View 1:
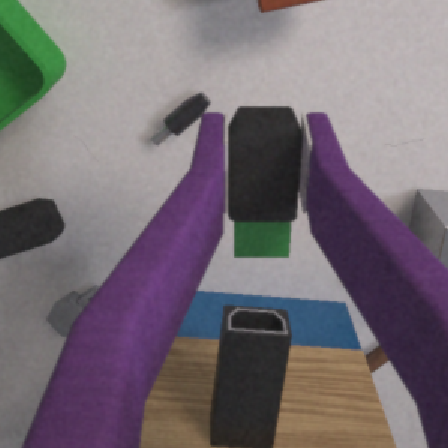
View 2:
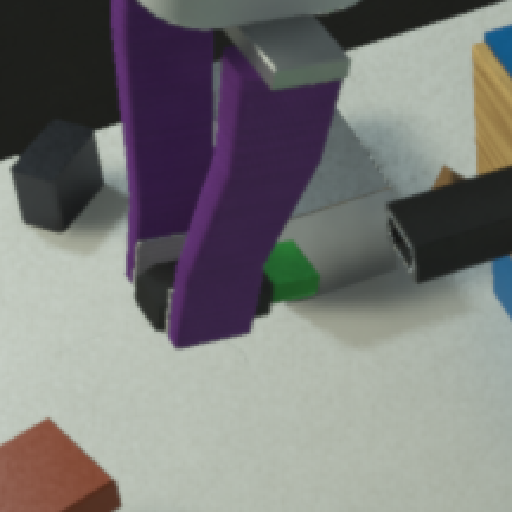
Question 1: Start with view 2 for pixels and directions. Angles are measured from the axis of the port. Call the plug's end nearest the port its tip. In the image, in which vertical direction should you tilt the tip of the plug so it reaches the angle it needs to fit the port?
Up

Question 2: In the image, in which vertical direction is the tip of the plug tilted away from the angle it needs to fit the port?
Down

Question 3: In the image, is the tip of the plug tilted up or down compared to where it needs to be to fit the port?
down

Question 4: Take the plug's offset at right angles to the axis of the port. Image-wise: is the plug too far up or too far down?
Too far up

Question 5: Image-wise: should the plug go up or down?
Down

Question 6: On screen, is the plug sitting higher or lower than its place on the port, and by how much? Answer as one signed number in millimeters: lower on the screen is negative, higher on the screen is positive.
+1.0 mm

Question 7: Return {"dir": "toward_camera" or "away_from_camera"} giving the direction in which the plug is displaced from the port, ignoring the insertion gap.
{"dir": "toward_camera"}

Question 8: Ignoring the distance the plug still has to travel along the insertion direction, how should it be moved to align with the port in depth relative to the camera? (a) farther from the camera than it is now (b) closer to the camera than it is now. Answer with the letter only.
a

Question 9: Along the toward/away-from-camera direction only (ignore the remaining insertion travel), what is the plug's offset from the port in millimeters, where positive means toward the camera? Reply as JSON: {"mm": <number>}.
{"mm": 4.9}

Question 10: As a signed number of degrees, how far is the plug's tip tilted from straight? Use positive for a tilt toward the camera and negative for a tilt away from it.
-13.6°

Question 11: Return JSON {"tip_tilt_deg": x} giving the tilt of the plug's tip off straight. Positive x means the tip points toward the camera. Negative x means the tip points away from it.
{"tip_tilt_deg": -13.6}
